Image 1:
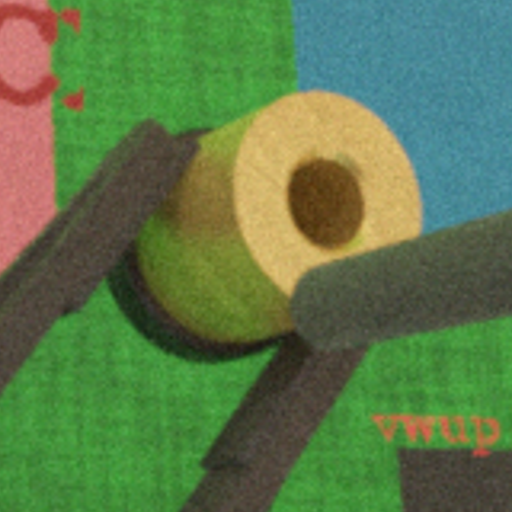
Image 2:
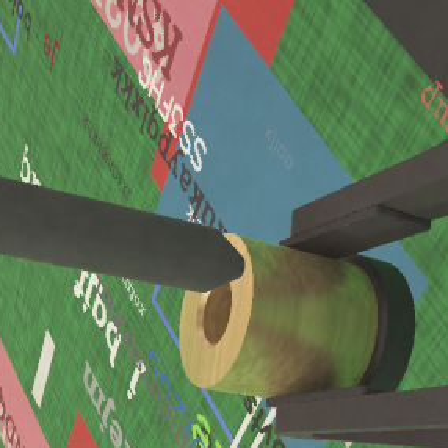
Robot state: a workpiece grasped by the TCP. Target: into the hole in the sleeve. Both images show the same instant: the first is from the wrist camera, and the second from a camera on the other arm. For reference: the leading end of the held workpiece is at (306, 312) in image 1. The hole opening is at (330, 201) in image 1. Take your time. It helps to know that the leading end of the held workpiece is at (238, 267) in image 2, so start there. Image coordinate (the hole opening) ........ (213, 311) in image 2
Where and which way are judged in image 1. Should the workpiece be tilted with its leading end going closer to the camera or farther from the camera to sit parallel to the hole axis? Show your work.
If it were straight, the workpiece would be seen about 34° from end-on
It's seen about 26° from end-on
Its back end leans 34 - 26 = 8° closer to the camera, so its leading end points farther from the camera
So: Closer
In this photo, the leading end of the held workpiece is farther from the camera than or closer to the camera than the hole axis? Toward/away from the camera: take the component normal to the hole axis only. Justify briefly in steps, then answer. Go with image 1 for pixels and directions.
Image 1: leading end at (306, 312), hole at (330, 201)
Image 2: leading end at (238, 267), hole at (213, 311)
Let g be the gap along the axis, d the offset away from image 1's camera, and s the offset downward in image 1
s ≈ 9.2 mm
In image 1 it looks -5.8 mm out along the axis: 0.58 g + 0.81 d - 0.03 s = -5.8
In image 2 it looks -2.0 mm out along the axis: 0.9 g + 0.42 d - 0.13 s = -2.0
Solving: g = 3.4 mm, d = -9.3 mm
So: Closer
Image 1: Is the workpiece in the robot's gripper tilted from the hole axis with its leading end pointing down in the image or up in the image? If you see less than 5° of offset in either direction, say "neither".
neither
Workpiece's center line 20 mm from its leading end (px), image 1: (408, 288)
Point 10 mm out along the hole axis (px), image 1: (388, 179)
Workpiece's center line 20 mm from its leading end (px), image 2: (98, 237)
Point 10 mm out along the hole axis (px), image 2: (148, 297)
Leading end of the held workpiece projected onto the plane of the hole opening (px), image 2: (261, 272)
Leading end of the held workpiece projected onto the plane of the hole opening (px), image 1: (287, 318)
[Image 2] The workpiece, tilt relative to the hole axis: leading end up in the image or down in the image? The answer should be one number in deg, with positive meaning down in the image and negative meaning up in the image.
-1
